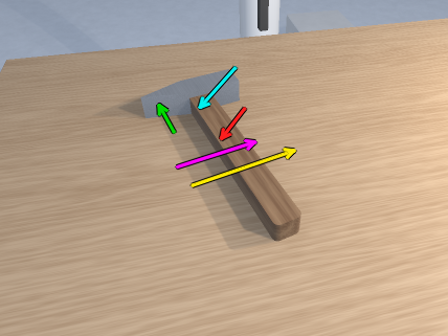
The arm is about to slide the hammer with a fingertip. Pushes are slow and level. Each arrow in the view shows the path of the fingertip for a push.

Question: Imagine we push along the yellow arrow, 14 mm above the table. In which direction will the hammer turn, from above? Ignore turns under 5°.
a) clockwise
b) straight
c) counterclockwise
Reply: c

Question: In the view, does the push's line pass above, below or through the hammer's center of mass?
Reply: Below it

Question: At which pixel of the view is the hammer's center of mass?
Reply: (203, 99)

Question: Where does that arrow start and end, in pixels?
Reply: From (192, 185) to (293, 150)
